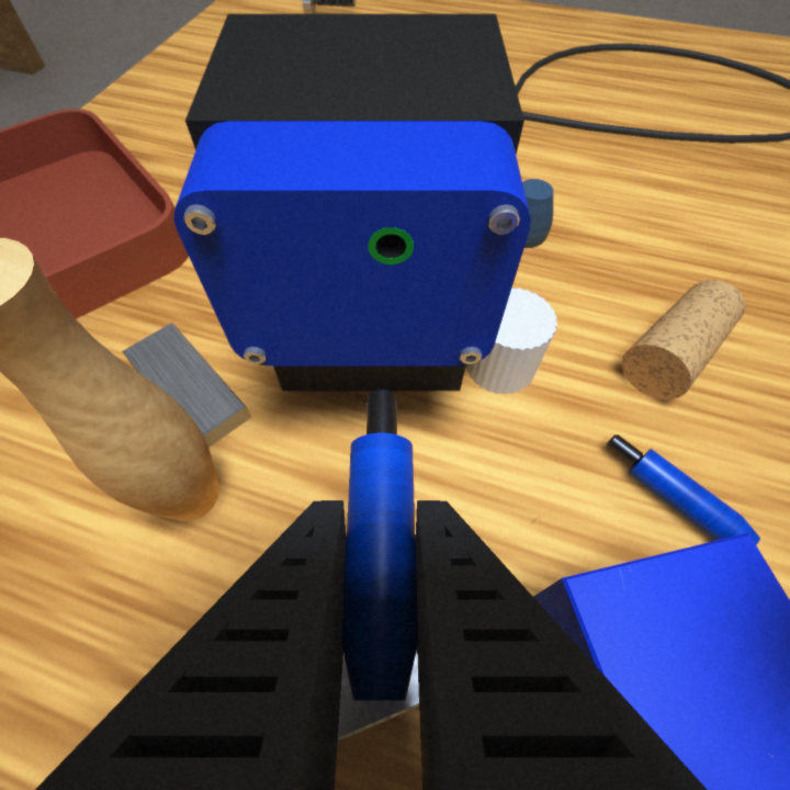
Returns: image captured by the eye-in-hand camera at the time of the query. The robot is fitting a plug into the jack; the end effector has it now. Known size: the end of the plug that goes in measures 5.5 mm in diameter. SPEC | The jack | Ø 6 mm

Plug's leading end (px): (382, 394)
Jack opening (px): (390, 246)
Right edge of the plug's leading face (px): (392, 394)
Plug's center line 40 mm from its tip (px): (380, 629)
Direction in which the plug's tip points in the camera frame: [0.00, -0.86, 0.51]
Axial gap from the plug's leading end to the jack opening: 25.8 mm
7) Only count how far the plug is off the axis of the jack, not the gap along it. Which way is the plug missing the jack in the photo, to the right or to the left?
It's missing it to the left.
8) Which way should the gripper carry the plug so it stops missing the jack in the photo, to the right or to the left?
It should carry it to the right.
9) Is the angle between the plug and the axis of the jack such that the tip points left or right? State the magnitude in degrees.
0°
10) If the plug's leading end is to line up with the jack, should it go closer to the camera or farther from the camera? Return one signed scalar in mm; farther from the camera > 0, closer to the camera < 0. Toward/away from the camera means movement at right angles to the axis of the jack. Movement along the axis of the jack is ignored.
-12.3
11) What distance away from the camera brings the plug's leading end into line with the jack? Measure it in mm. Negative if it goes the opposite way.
-12.3
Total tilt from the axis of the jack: 0°
